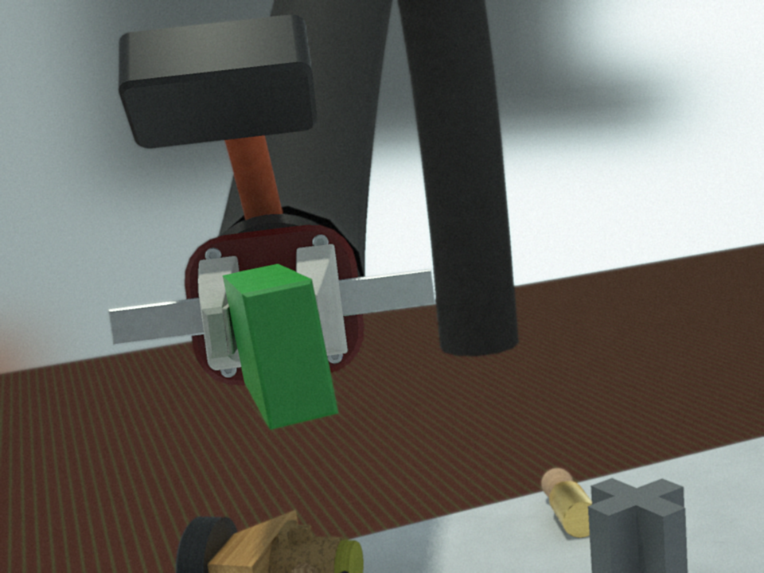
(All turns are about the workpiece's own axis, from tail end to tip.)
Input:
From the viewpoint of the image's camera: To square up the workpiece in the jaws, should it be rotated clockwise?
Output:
Yes
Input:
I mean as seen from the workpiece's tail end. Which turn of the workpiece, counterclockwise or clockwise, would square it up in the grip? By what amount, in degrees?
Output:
4 degrees counterclockwise
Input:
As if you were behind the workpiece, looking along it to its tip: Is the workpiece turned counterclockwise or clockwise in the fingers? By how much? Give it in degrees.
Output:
4 degrees clockwise
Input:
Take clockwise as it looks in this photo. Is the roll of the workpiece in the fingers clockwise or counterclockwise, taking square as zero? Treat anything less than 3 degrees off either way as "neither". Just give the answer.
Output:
Counterclockwise
